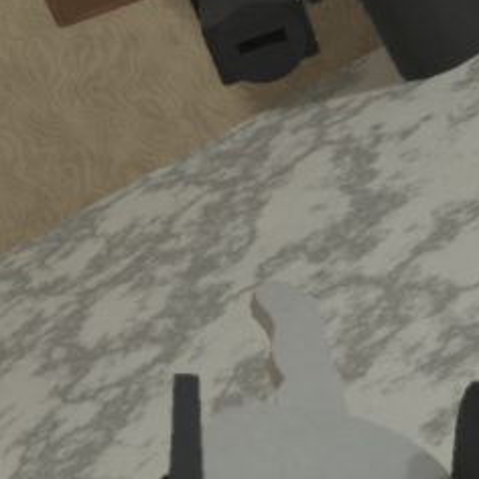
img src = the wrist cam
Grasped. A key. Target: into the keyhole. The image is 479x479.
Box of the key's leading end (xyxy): [267, 279, 290, 298]
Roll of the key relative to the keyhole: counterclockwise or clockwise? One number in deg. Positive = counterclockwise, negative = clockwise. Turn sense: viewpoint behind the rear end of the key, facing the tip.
-34
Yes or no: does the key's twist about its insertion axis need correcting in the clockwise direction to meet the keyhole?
No
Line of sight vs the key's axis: 28°
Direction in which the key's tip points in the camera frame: [-0.11, -0.41, 0.91]
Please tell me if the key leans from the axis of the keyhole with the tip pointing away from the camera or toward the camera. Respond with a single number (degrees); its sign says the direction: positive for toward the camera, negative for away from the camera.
-8
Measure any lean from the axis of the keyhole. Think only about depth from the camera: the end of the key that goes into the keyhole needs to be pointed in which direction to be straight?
Toward the camera
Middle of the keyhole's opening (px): [261, 43]
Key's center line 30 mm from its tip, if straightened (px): [307, 474]
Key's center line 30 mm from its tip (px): [314, 438]
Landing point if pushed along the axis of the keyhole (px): [241, 43]
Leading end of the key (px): [279, 289]
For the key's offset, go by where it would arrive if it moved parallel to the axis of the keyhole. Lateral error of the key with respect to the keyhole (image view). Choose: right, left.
Left
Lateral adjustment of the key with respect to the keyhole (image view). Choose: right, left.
Right
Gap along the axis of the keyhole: 62 mm
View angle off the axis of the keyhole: 26°
